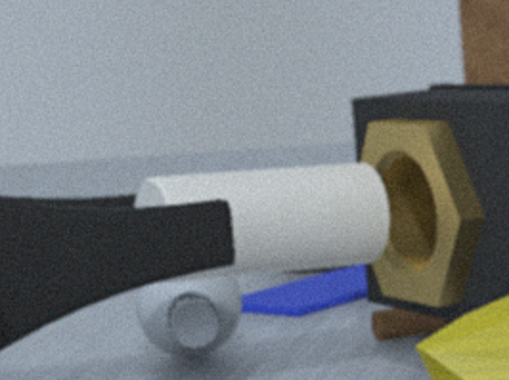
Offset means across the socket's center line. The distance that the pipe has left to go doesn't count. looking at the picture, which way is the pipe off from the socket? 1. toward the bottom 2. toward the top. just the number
2
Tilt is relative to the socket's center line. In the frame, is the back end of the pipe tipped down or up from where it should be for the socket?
up
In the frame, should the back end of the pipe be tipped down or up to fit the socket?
down
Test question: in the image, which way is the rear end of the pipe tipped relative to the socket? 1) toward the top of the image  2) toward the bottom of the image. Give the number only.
1
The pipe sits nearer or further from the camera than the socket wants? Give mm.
Further, 8 mm.
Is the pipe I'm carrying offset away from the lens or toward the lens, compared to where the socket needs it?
It's offset away from the lens.
